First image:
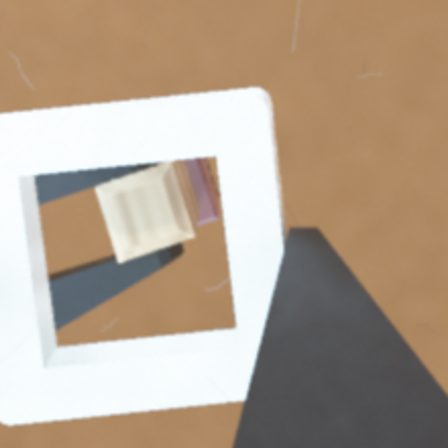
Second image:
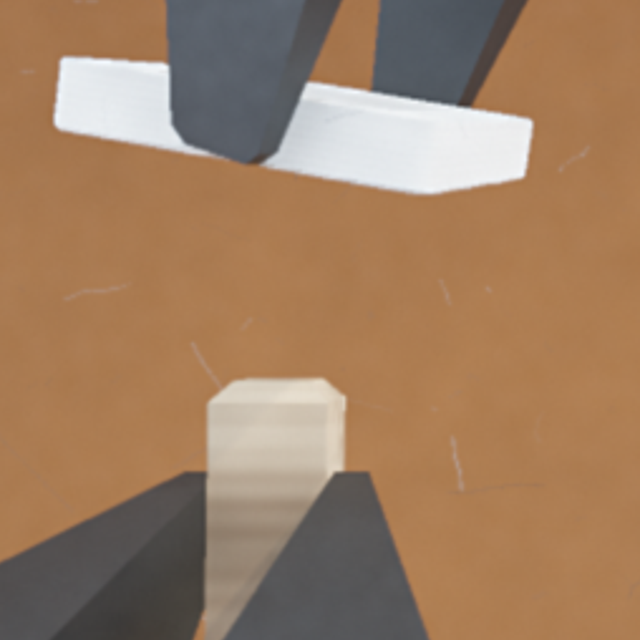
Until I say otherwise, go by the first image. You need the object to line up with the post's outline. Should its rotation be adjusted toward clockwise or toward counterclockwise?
It should be adjusted toward counterclockwise.

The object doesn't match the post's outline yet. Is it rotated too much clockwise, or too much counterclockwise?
It's rotated too much clockwise.

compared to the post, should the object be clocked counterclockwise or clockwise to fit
counterclockwise

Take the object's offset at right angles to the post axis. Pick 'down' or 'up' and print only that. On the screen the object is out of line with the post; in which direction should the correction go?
up

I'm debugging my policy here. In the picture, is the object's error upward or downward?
Downward

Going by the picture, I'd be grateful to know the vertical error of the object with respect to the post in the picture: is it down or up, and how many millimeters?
Down, 2.1 mm

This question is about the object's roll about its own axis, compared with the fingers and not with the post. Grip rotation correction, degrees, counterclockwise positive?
-5°

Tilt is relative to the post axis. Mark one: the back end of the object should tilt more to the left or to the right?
right

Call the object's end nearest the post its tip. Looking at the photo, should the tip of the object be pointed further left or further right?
It should be pointed further left.

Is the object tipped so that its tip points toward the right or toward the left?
Its tip points toward the right.

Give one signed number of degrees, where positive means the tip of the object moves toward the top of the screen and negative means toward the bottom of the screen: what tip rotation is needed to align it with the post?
-12
